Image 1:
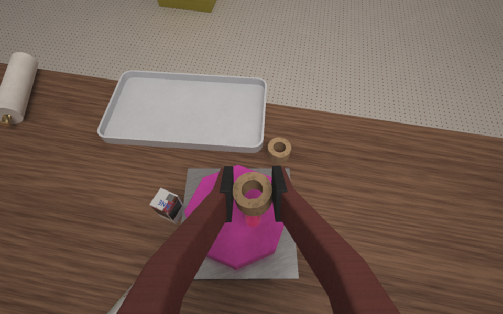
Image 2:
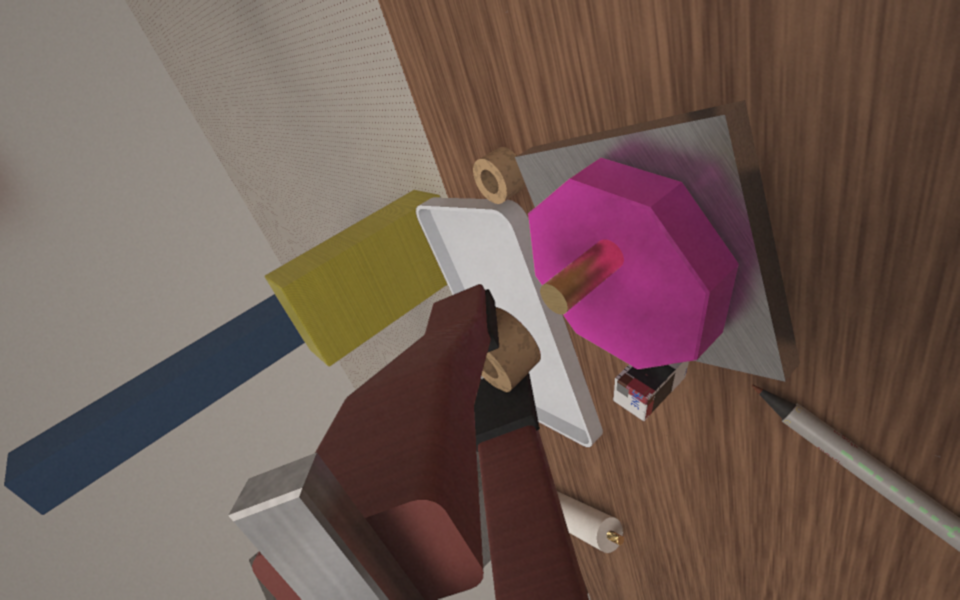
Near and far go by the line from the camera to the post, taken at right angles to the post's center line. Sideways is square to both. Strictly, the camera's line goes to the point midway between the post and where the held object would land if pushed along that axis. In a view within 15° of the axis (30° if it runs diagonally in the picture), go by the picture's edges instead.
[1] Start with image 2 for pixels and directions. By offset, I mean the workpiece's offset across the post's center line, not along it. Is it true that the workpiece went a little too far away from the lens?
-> No

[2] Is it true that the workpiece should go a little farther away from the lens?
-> Yes

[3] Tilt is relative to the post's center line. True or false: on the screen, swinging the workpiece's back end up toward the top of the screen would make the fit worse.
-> False

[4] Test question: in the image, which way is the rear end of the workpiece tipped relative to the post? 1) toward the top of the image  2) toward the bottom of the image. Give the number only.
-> 2

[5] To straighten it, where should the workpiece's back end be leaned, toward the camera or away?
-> It should be leaned toward the camera.

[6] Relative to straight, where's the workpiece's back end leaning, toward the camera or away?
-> It's leaning away from the camera.

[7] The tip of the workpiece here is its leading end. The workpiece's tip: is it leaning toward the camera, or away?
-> toward

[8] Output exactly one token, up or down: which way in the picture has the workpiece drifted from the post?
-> down
